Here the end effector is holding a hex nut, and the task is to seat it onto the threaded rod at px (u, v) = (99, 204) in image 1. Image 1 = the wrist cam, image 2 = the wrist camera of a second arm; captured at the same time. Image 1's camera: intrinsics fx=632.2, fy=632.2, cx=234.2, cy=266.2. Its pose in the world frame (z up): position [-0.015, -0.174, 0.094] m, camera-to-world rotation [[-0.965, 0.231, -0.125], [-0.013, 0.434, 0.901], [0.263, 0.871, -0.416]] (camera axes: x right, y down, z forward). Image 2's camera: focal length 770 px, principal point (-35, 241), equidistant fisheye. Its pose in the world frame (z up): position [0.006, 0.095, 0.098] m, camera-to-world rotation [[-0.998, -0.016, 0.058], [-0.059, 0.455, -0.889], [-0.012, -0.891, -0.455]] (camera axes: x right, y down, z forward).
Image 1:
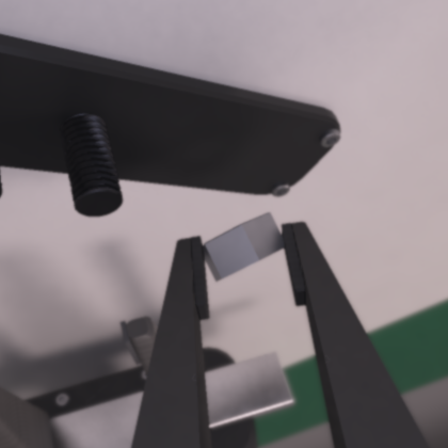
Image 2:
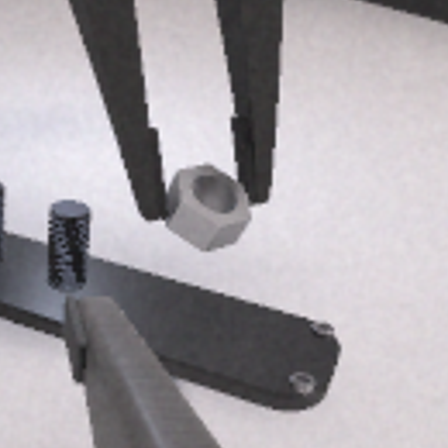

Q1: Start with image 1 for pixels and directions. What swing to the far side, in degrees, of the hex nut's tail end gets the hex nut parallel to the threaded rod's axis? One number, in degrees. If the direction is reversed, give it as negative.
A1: -23
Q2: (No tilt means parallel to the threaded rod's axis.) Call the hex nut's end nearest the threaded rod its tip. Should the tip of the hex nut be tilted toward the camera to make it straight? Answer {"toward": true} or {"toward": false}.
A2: {"toward": false}
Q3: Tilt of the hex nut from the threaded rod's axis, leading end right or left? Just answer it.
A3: left
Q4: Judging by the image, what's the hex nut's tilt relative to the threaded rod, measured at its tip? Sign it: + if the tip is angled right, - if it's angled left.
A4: -12°
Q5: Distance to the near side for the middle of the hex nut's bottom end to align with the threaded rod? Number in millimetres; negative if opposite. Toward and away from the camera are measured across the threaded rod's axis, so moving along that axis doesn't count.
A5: 16.3
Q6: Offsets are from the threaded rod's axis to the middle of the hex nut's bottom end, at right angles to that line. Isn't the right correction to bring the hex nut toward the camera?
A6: Yes
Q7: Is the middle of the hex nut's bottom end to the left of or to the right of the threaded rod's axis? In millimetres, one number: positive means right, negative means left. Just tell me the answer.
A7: 25.7
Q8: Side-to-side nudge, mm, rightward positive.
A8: -25.7 mm
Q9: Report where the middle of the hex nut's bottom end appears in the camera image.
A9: (233, 230)
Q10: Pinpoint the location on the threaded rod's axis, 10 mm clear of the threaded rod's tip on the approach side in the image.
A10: (108, 248)
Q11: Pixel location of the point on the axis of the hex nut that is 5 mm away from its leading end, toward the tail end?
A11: (243, 250)
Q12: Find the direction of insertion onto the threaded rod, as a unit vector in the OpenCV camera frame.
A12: [-0.26, -0.87, 0.42]
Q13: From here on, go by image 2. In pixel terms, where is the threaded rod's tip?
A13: (70, 208)
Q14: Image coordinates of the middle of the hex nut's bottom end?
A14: (198, 220)
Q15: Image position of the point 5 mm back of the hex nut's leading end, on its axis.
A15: (208, 205)
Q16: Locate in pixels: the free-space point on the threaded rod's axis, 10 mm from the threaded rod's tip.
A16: (72, 167)
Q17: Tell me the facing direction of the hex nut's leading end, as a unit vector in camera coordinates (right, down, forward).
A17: [-0.19, 0.63, 0.75]
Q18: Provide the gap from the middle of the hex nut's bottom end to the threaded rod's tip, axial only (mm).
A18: 4.4 mm
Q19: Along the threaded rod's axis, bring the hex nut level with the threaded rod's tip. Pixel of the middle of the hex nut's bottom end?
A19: (196, 239)
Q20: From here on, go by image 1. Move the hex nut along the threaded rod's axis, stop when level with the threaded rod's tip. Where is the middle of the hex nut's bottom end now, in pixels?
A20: (228, 213)
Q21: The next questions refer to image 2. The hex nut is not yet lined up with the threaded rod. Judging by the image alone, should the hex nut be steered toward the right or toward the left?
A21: Toward the left
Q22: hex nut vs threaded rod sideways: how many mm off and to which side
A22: 28.7 mm, right
